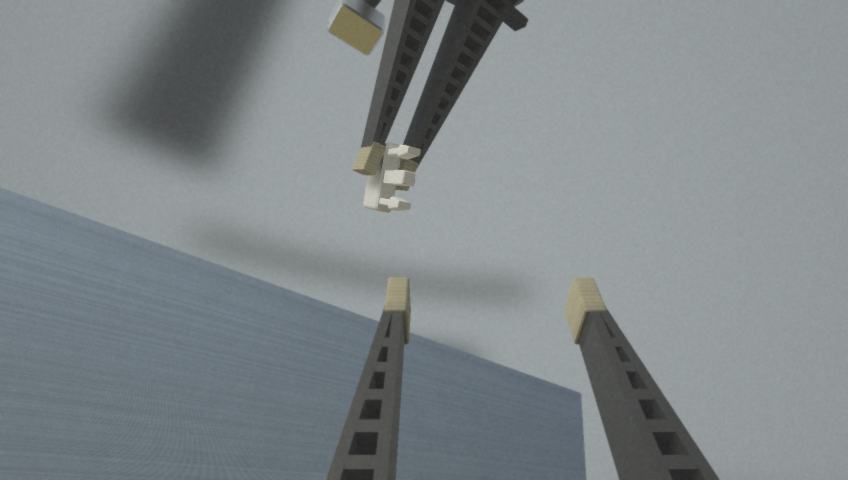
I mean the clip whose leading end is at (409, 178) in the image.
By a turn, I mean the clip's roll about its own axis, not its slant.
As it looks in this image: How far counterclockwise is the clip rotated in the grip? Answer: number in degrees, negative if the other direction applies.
12
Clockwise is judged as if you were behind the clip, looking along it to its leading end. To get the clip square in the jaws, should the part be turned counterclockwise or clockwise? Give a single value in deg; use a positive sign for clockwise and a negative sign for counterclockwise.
-12
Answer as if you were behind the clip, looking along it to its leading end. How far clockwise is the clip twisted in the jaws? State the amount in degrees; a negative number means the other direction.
12
